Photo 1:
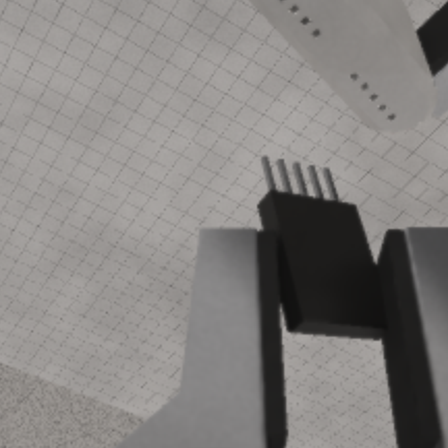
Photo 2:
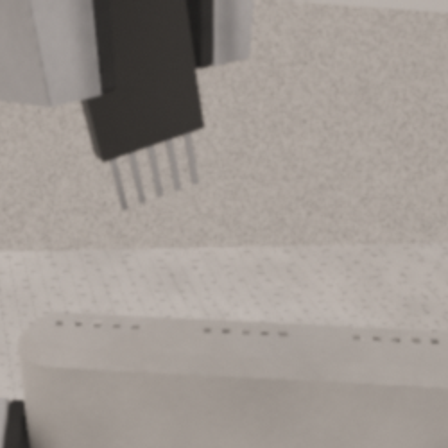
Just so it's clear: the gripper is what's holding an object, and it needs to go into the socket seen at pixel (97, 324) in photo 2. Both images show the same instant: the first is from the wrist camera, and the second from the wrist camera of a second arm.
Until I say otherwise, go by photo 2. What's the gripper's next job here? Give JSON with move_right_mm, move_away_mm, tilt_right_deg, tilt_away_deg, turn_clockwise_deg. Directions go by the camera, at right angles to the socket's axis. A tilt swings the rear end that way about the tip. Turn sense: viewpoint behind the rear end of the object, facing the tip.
{"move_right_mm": -8.4, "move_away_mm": -9.8, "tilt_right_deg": 13, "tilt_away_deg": -2, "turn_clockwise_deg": 24}

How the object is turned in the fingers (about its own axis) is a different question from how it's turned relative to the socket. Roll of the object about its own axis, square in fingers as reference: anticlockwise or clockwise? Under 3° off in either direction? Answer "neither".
clockwise
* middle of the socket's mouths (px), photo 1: [373, 97]
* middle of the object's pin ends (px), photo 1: [295, 163]
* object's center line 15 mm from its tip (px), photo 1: [320, 252]
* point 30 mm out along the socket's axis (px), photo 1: [412, 241]
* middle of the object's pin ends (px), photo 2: [160, 196]
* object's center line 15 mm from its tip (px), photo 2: [135, 73]
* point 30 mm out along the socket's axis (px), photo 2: [88, 79]
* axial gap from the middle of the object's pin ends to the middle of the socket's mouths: 14 mm
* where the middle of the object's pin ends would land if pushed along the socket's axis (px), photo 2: [157, 287]
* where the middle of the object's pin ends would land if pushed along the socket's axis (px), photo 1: [287, 105]

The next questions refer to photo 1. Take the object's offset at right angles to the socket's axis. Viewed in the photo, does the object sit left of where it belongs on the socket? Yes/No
Yes

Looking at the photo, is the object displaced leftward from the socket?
Yes

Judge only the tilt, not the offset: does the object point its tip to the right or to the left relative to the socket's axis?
left

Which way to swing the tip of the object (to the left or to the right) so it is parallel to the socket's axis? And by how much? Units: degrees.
5° right
